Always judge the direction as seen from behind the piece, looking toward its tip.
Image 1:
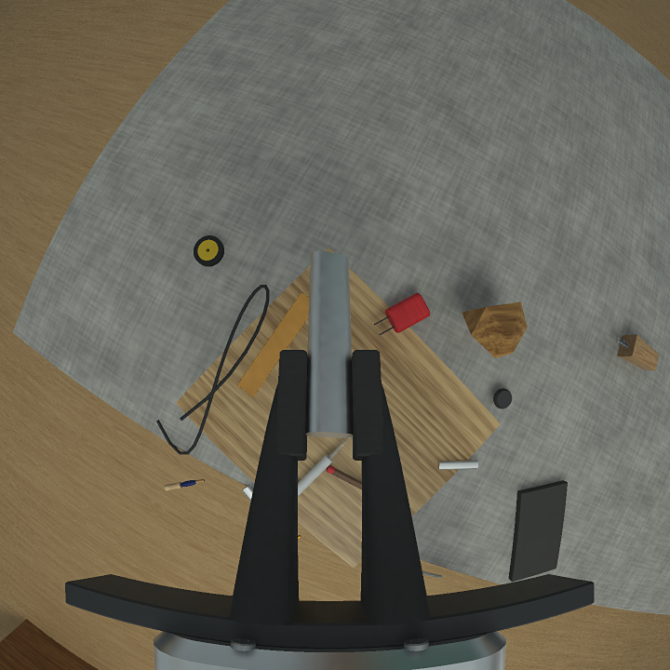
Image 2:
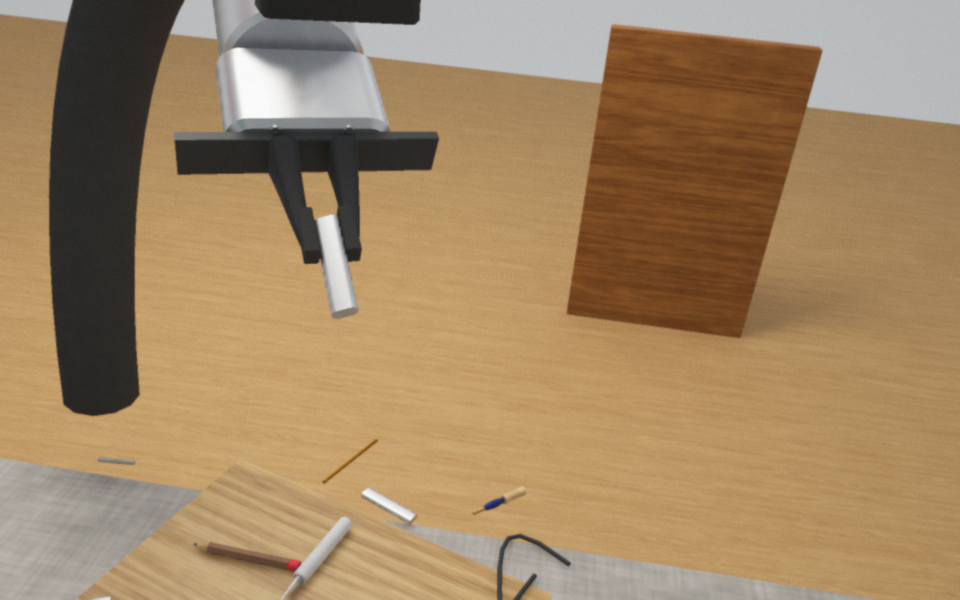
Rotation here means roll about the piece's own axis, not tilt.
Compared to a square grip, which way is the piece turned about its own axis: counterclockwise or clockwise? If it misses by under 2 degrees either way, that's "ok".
clockwise

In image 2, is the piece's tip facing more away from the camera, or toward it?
toward
